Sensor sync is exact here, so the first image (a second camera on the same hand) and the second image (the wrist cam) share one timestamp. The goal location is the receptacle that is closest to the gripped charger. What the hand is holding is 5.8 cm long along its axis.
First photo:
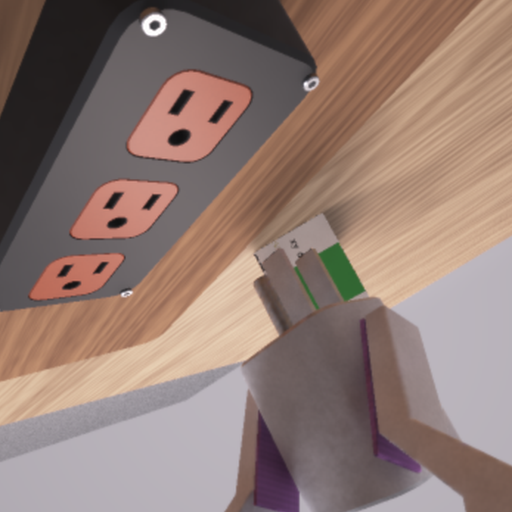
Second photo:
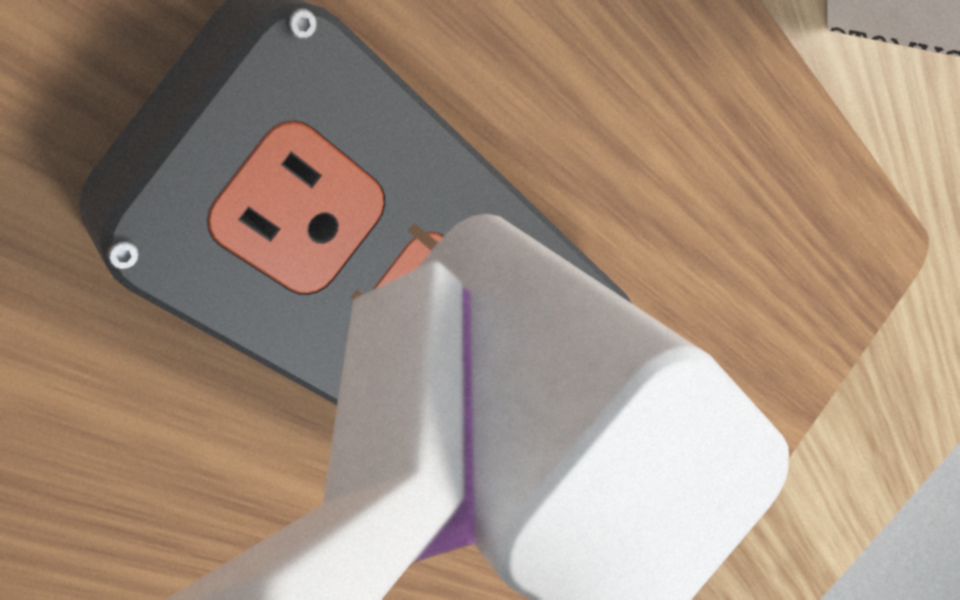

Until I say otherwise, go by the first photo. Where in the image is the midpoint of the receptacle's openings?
(191, 122)
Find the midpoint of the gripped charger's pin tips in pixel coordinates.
(275, 266)
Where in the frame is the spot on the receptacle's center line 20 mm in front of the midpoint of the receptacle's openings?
(224, 186)
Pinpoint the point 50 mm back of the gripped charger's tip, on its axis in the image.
(373, 452)
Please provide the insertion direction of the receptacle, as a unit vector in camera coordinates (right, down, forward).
[-0.46, -0.87, 0.16]
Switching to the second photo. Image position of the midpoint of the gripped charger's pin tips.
(417, 288)
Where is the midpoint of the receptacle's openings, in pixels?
(300, 212)
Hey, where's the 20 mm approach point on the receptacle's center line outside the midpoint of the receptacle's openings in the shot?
(343, 249)
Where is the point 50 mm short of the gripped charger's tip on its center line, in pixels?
(616, 471)
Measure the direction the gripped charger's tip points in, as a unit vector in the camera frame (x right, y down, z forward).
[-0.48, -0.40, 0.78]
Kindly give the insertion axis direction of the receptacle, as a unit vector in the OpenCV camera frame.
[-0.52, -0.39, 0.76]
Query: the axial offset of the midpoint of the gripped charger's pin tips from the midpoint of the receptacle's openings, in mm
43.6 mm
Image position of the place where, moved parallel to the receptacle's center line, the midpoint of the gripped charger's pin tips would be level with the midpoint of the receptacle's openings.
(310, 199)
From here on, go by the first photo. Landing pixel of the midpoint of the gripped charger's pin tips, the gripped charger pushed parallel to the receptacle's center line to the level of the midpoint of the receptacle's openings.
(199, 123)
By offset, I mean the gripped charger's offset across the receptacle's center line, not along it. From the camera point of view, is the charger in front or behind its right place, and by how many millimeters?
Behind, 2.3 mm
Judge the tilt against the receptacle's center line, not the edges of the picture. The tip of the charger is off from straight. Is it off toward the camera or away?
away
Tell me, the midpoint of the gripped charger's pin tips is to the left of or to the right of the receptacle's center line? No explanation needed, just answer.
Right
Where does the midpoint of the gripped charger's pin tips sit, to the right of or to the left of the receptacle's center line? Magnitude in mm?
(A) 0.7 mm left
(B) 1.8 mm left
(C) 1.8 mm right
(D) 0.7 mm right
C
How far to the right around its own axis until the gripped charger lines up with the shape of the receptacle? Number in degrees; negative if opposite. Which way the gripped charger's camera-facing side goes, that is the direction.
-2.3
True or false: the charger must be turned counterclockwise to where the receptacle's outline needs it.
True
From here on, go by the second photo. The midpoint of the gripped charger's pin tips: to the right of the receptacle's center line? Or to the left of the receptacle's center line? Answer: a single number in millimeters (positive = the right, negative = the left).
2.1
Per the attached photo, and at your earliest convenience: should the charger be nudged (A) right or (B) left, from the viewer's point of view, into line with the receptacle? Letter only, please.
B
